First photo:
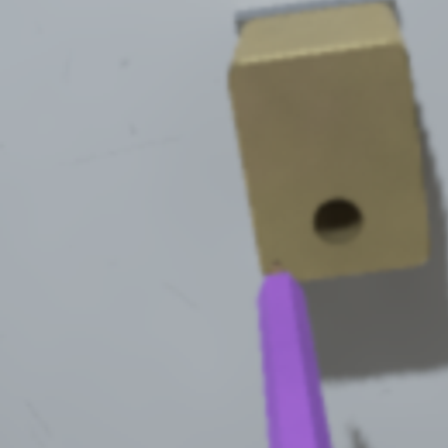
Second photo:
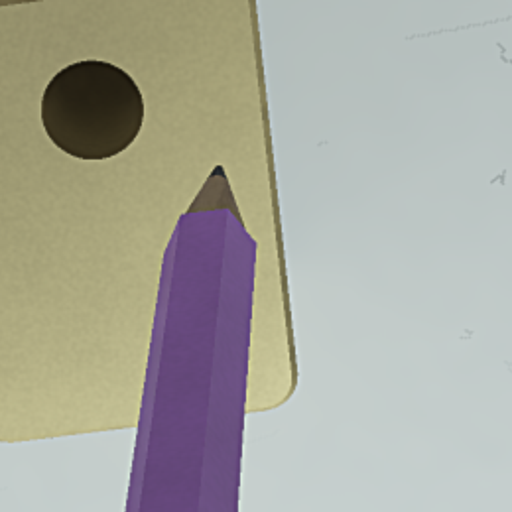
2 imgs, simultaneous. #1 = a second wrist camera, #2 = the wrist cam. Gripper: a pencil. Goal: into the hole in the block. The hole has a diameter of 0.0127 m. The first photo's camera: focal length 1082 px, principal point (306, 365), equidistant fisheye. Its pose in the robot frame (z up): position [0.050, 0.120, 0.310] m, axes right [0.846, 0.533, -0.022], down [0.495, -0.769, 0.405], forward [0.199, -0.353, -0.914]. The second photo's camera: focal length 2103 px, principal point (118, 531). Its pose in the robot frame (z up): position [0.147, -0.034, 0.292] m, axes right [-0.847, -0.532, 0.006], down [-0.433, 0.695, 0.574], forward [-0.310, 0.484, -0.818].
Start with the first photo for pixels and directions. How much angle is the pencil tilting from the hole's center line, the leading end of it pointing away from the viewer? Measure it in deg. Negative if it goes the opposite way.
4.8
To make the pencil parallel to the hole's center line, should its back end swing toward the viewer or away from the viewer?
Away
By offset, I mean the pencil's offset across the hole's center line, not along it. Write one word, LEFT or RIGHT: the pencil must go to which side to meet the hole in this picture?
RIGHT
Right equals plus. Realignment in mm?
14.8 mm
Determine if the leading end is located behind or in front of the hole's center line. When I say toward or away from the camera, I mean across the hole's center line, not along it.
Behind
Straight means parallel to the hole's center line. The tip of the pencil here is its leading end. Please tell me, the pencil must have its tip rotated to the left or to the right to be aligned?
To the right.
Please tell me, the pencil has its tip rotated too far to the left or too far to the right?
Too far to the left.
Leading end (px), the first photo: (275, 262)
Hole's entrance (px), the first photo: (338, 221)
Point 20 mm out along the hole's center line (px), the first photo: (339, 253)
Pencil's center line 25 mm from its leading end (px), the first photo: (280, 302)
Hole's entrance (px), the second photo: (92, 110)
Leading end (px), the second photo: (218, 169)
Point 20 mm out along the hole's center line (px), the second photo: (89, 166)
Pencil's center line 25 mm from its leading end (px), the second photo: (207, 270)
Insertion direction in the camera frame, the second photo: [0.01, -0.49, 0.87]
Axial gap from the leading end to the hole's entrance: 0.0233 m
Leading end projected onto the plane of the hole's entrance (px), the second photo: (212, 104)
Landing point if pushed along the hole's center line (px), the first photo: (278, 224)
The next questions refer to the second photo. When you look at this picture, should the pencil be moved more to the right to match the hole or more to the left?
left
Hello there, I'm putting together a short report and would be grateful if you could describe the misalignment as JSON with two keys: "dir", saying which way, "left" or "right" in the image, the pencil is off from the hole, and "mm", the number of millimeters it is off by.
{"dir": "right", "mm": 14.8}
